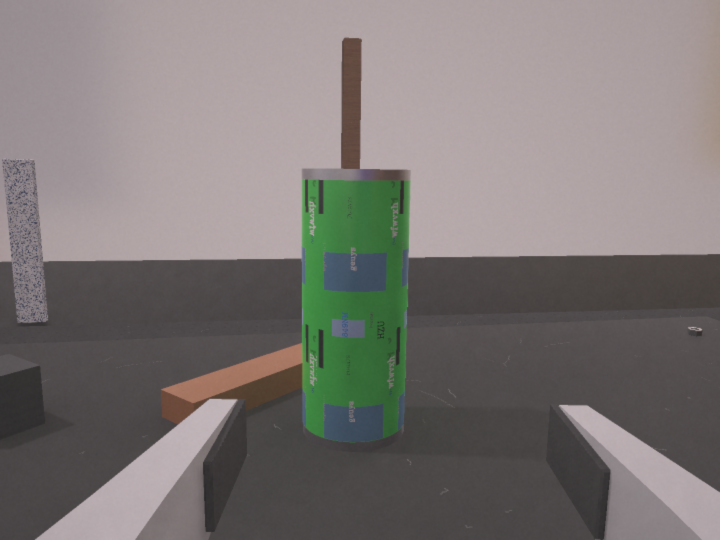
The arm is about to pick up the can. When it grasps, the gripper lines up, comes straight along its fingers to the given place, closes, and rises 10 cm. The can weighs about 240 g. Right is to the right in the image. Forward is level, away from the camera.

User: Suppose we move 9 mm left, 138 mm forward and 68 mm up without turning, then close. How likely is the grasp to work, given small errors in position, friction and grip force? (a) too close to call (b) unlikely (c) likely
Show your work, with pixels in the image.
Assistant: Open fingertips: (281, 165) and (444, 167)
Their height above the table: 135 mm
Way in: clear.
The fingers overlap it by 23 mm from their tips.
Width at the pads: 51 mm
Once gripped, the pads press on it about 10° from head-on.
Weight: about 240 g
Center of mass: (354, 303)
The pads can hold that.
Answer: c

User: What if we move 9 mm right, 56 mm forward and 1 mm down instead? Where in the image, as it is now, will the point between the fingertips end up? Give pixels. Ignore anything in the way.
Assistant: (411, 361)

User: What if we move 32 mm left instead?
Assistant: (273, 428)
